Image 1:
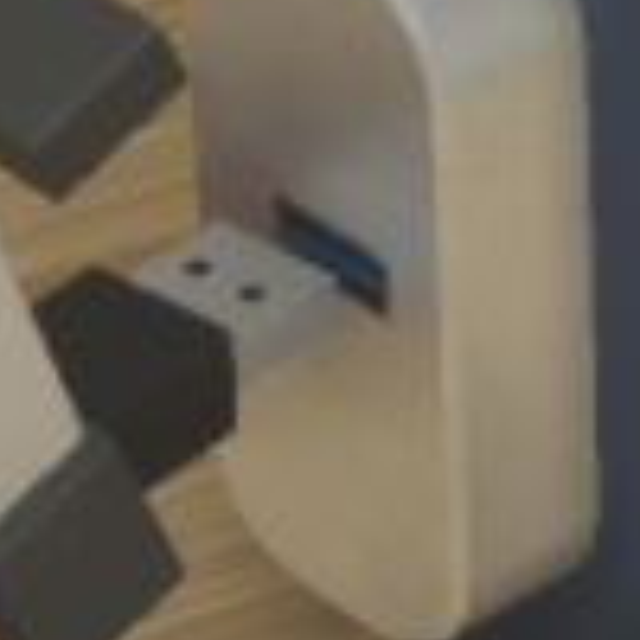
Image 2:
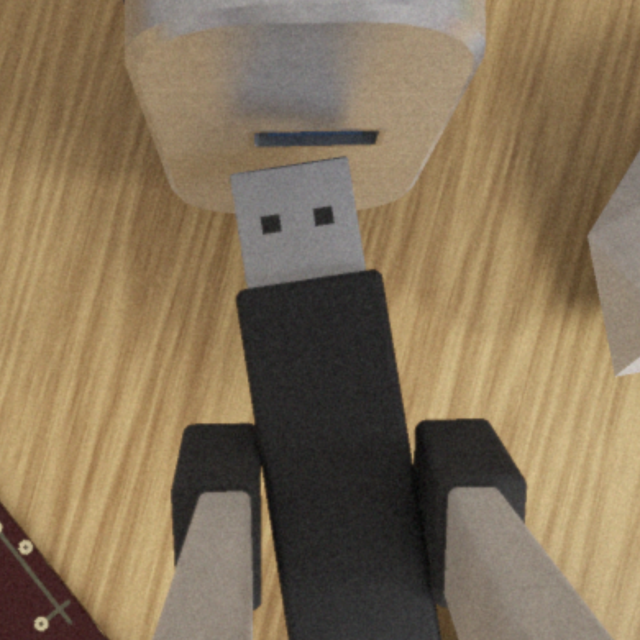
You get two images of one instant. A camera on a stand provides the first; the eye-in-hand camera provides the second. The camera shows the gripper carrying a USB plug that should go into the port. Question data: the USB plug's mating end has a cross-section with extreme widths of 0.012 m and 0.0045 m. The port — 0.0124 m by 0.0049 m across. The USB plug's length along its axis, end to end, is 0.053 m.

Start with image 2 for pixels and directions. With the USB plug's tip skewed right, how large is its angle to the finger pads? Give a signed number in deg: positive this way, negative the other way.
-8
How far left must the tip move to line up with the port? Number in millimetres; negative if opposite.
-3
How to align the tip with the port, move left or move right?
right
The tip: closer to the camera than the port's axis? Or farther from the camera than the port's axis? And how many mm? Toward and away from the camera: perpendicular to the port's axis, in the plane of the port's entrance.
1 mm farther
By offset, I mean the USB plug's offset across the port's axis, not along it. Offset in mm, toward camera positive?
-1 mm
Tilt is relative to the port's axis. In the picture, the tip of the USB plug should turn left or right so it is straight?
right
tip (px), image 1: (278,270)
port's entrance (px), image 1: (332,257)
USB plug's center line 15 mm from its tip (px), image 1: (139,364)
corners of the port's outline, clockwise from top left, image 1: (276,195), (385,265), (388,320), (279,249)
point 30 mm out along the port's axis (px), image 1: (13,423)
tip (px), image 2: (288,170)
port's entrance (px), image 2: (315,138)
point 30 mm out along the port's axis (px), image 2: (322,436)
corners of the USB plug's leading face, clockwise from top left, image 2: (228,173), (348,154), (344,167), (230,185)
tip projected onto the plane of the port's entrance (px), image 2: (287,142)
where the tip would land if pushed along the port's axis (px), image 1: (307,255)
